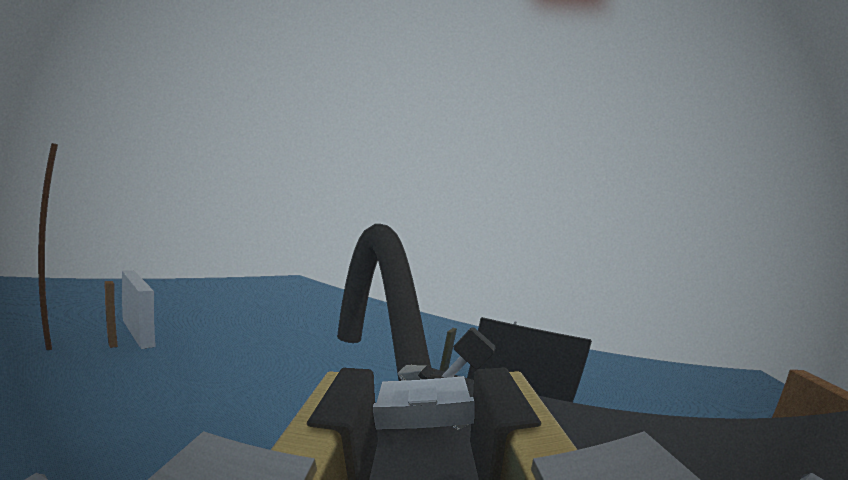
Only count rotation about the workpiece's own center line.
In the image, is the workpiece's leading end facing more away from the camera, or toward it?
away
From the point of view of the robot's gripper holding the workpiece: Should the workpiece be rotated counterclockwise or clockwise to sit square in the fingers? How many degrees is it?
clockwise, 4 degrees
